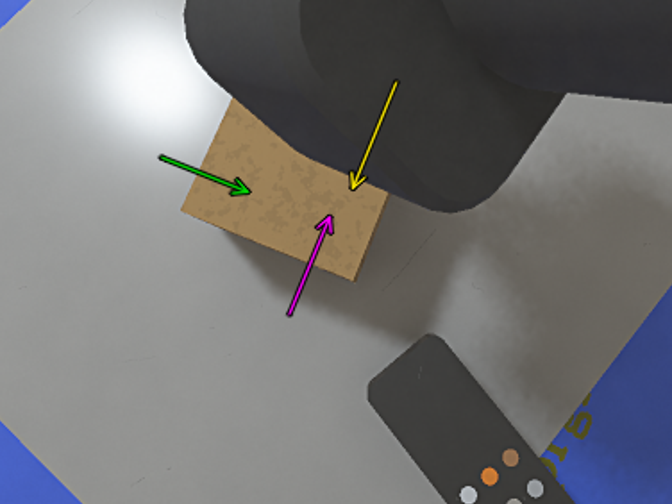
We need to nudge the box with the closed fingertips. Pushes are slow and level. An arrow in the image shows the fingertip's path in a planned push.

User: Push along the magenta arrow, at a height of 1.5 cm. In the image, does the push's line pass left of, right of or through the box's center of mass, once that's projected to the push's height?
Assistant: Right of it

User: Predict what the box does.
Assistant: It slides, and turns counterclockwise by about 30° (seen from above).
